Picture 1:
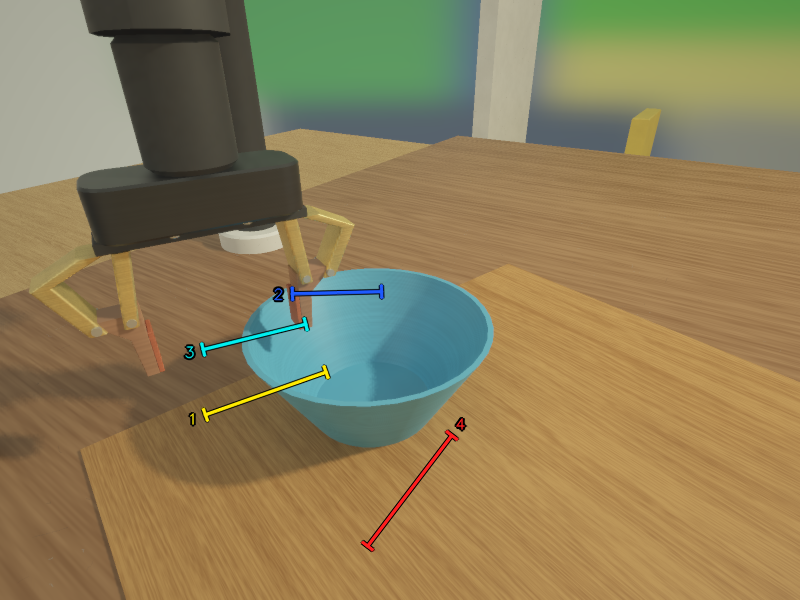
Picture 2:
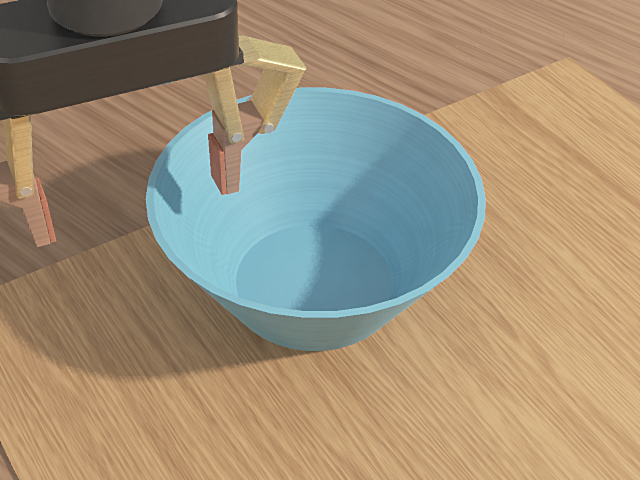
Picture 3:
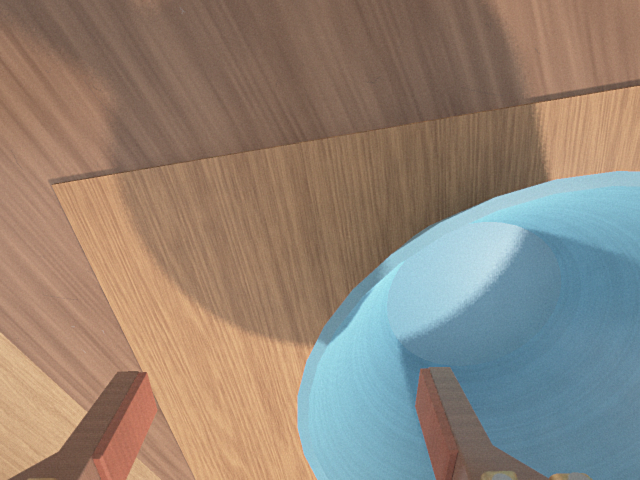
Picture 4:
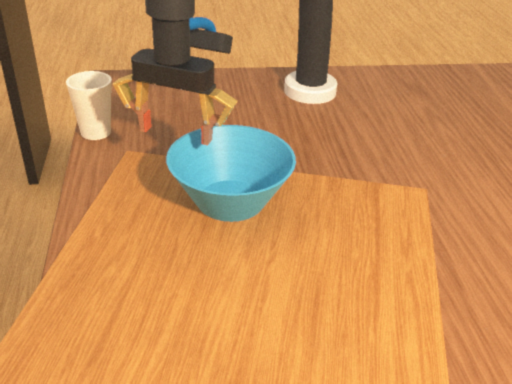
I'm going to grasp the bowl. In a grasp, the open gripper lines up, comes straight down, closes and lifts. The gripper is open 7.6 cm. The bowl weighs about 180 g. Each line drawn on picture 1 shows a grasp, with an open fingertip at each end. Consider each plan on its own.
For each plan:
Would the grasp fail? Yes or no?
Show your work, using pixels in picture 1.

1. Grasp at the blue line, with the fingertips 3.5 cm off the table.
Open fingertips: (292, 293) and (381, 291)
Way in: clear.
Between the pads: nothing. They close 1.2 cm to the side of it.
Answer: Yes

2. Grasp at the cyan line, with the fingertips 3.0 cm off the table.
Open fingertips: (203, 349) and (305, 324)
Way in: a finger hits the bowl at (301, 282).
Answer: Yes
